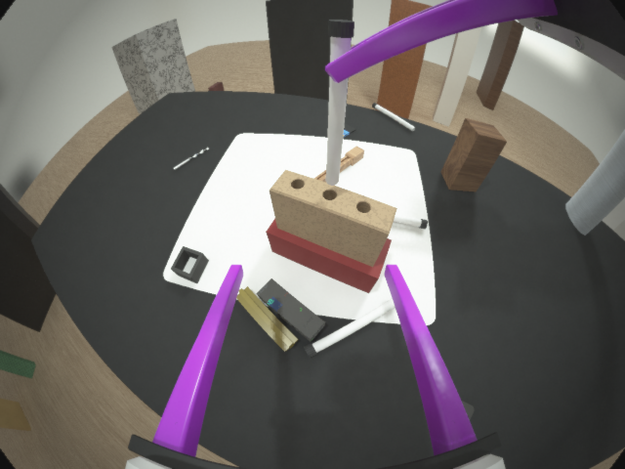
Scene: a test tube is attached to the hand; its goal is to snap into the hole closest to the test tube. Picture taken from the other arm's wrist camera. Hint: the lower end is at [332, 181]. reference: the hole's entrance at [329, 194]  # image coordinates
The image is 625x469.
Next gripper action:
Move the test tube 1 mm left and 2 mm to the near side. Then slide it straight in.

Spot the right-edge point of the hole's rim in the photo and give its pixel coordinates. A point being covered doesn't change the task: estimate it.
[336, 195]

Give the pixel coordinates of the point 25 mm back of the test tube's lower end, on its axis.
[334, 149]

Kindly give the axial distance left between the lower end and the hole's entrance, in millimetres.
11

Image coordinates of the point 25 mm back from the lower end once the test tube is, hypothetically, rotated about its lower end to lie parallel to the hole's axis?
[334, 149]

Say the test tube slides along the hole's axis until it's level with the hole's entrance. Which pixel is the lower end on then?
[331, 192]
